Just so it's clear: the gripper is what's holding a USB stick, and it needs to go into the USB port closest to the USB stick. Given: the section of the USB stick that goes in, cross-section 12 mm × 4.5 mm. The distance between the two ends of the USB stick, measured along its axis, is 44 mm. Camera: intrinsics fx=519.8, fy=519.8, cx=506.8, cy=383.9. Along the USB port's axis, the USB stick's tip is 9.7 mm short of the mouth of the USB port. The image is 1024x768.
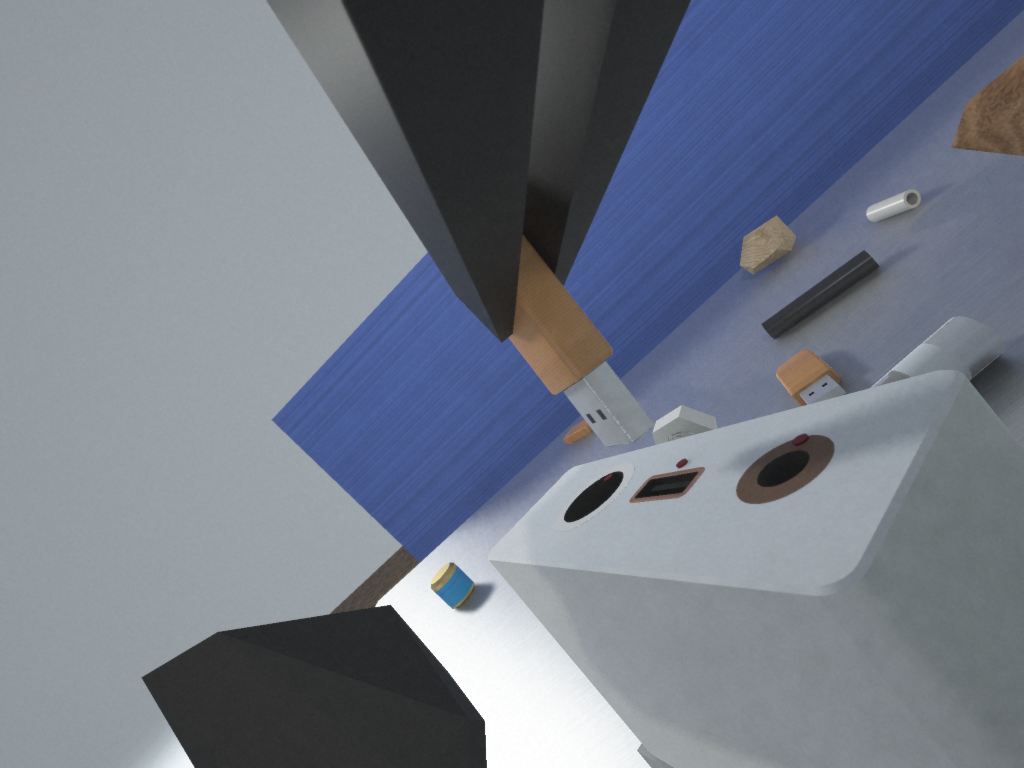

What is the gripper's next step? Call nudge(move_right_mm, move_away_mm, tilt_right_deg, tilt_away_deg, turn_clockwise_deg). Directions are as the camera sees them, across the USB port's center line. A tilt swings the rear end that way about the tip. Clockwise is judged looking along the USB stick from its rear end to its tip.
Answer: nudge(-0.5, 0.9, -2, -5, -14)
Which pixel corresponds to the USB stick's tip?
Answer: (629, 437)
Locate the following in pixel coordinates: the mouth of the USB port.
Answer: (665, 485)
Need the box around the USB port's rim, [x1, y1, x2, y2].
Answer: [633, 471, 700, 499]
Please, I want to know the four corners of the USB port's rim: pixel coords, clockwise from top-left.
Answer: (650, 479), (700, 471), (682, 493), (633, 499)
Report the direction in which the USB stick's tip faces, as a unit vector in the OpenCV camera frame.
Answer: [0.61, 0.79, -0.05]
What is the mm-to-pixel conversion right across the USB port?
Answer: 6.4
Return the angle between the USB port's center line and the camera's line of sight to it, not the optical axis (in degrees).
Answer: 70°
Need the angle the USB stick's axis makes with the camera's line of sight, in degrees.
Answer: 80°
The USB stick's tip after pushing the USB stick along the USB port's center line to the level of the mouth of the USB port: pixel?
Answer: (669, 485)
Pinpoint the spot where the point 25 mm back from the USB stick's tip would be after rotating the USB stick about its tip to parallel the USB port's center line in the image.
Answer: (526, 312)
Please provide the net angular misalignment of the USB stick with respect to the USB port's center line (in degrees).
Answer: 5°
